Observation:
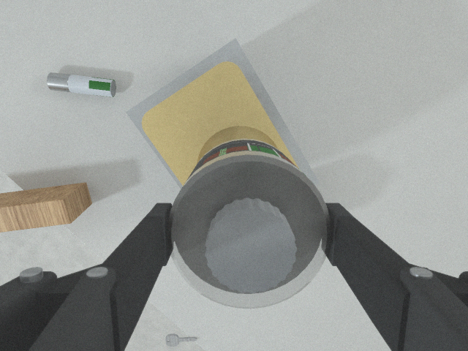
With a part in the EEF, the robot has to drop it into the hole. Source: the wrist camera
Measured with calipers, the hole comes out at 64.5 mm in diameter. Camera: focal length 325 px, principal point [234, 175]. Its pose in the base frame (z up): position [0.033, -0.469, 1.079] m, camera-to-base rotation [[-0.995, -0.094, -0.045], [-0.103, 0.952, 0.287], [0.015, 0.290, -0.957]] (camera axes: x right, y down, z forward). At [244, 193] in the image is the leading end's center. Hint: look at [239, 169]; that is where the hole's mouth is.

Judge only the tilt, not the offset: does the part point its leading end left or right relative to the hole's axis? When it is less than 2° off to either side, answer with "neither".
neither
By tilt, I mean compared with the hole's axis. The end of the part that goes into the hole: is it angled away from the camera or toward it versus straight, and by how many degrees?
Away from the camera, 5°
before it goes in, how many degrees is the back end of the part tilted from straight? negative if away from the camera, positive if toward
+5°
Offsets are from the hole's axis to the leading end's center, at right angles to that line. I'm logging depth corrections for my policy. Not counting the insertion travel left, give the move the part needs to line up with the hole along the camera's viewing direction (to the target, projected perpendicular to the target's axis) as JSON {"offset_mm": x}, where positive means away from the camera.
{"offset_mm": 2.9}
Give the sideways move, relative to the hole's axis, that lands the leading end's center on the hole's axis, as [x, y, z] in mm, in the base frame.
[0.1, 3.0, 0.0]
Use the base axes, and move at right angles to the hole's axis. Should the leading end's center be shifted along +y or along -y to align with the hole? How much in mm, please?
3.0 mm +y
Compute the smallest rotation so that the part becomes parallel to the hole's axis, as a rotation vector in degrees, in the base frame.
[-5, -1, 0]
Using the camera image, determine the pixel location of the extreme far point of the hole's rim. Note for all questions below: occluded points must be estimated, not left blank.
[244, 208]
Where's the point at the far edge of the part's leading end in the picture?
[250, 241]
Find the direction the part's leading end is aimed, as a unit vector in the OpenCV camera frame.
[0.00, -0.21, 0.98]
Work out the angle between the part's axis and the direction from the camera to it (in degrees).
15
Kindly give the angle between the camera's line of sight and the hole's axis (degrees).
16
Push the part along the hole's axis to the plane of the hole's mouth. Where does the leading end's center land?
[240, 165]
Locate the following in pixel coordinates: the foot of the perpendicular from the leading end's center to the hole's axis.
[243, 198]
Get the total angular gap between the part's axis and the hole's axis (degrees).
5
